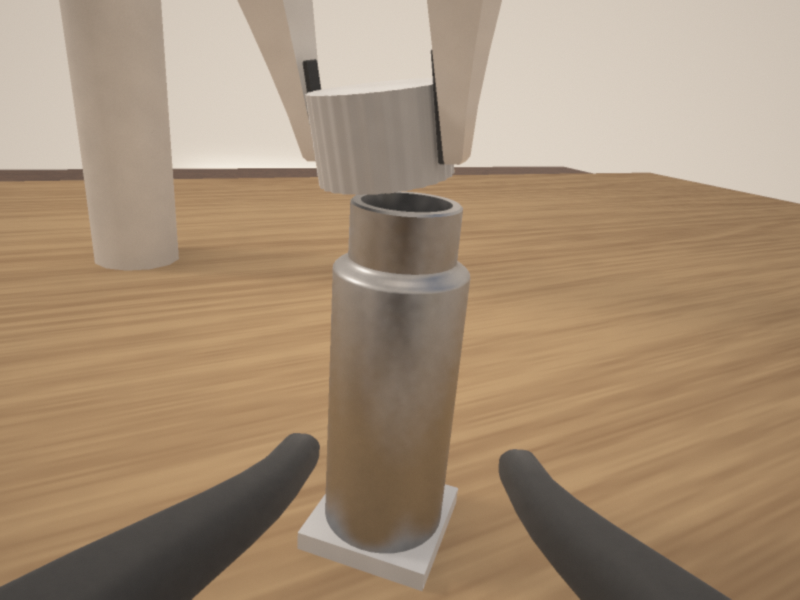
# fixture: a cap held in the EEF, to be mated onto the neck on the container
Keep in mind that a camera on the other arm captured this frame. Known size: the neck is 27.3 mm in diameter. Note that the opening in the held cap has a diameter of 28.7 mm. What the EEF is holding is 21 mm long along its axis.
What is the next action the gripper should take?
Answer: Tilt the cap's top 10° right and 3° away from the camera, pivoting on its lower end. Shift the cap 5.3 mm right and 3.1 mm toward the camera. Then slide it straight on.
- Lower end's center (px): (386, 177)
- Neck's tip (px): (407, 201)
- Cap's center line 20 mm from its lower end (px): (377, 90)
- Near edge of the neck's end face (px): (407, 213)
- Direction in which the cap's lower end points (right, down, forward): [0.10, 0.91, 0.41]
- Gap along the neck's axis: 5.0 mm
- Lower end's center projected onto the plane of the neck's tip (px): (385, 197)
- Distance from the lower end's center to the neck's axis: 6.2 mm
